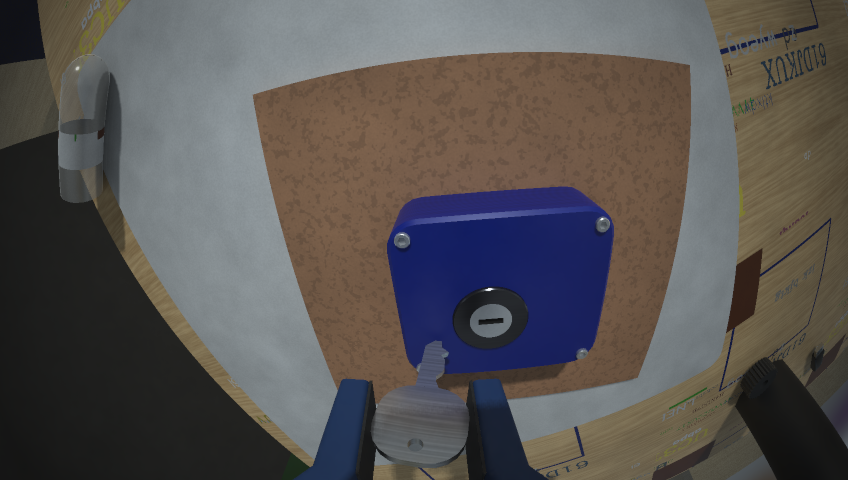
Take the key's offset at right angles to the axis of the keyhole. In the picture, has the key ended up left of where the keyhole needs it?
Yes
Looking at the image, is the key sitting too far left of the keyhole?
Yes
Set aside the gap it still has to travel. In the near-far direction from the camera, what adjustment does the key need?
Move it nearer the camera.
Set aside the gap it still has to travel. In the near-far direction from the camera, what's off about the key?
It's too far from the camera.
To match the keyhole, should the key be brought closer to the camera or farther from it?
Closer
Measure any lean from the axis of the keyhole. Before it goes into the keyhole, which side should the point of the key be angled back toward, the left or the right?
It should be angled back toward the left.
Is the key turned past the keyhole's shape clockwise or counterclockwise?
clockwise
